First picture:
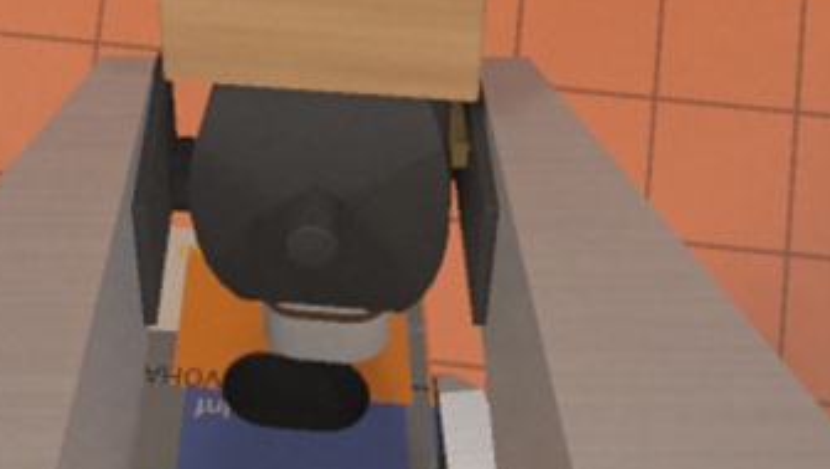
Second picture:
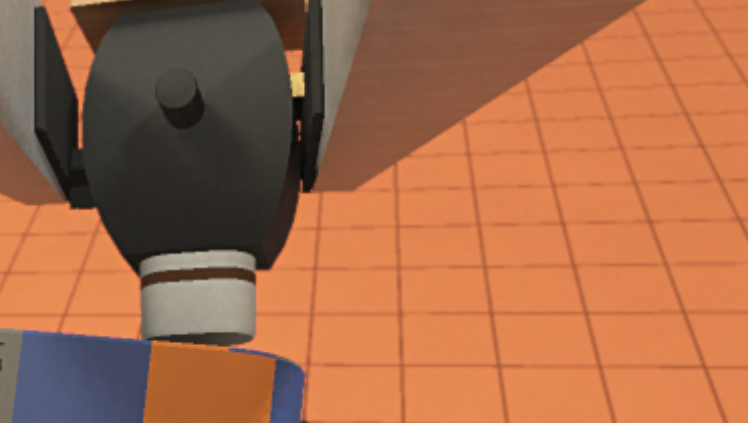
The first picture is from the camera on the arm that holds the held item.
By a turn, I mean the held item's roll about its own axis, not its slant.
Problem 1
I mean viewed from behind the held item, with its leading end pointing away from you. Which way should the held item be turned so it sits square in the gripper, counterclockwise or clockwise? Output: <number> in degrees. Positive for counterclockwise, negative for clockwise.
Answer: 6
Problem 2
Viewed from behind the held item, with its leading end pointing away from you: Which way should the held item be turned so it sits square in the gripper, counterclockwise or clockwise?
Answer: counterclockwise
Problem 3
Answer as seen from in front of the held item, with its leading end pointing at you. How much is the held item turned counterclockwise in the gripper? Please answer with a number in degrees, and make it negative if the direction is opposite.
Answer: 6
